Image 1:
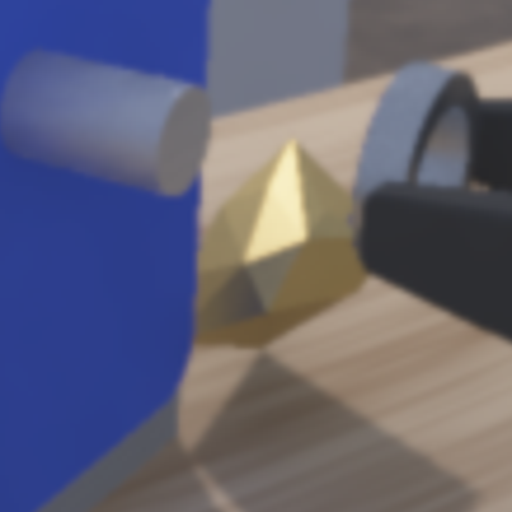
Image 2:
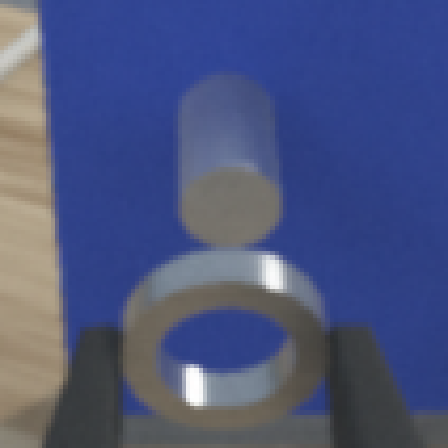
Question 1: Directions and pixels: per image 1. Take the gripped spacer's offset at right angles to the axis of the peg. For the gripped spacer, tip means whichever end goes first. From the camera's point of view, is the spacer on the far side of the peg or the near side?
The near side

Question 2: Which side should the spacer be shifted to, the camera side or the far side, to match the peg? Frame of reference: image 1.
The far side, 4 mm.

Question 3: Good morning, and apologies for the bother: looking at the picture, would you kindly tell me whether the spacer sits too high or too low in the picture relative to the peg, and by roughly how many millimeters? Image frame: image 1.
Too high, by 3 mm
